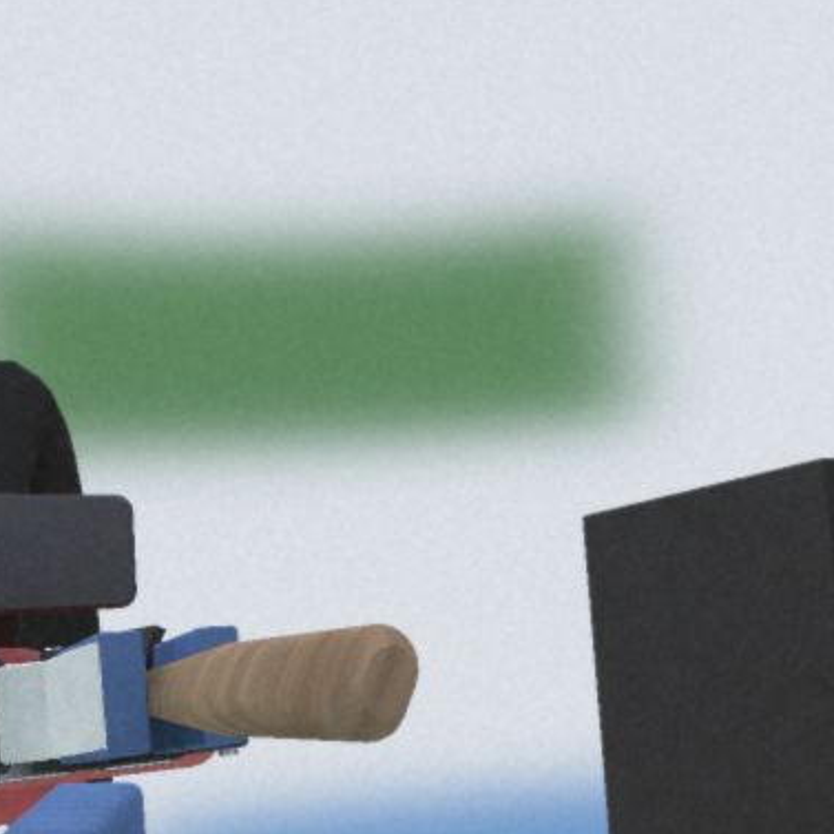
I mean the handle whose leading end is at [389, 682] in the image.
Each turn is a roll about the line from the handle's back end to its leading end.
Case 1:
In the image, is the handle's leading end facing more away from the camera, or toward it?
toward

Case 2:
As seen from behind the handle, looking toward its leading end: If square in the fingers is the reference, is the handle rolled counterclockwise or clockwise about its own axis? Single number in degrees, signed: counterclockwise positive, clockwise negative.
27.3
